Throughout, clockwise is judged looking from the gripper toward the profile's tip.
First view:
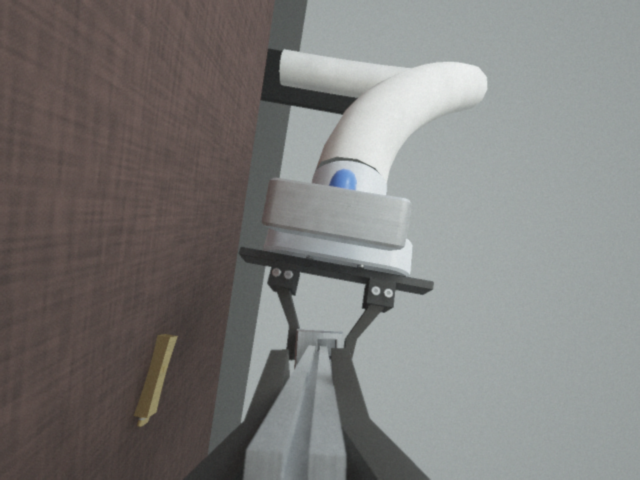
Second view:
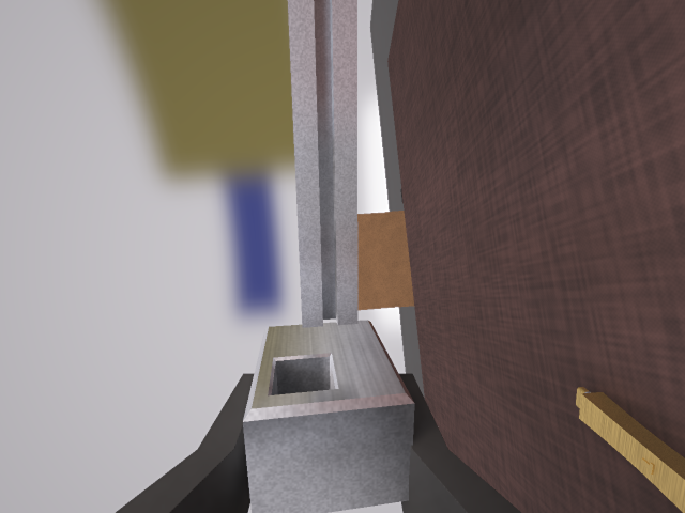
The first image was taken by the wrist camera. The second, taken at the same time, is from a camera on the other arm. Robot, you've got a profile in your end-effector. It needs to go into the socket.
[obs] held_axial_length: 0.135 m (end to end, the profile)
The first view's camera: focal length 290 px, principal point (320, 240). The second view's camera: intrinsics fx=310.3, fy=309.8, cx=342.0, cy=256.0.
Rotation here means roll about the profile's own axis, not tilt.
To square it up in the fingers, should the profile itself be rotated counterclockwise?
Yes

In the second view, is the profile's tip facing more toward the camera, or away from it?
Away
